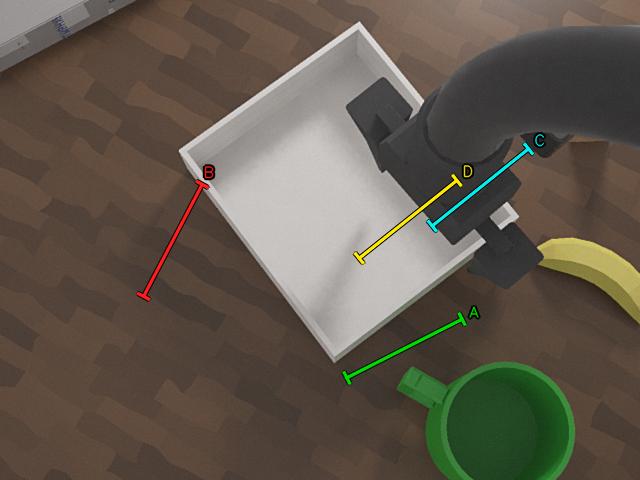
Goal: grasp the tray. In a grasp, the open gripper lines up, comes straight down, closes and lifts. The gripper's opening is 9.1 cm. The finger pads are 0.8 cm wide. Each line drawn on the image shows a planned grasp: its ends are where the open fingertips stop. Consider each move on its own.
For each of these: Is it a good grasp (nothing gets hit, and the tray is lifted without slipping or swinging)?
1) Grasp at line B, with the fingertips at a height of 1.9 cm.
No.
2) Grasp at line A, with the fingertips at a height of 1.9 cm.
No.
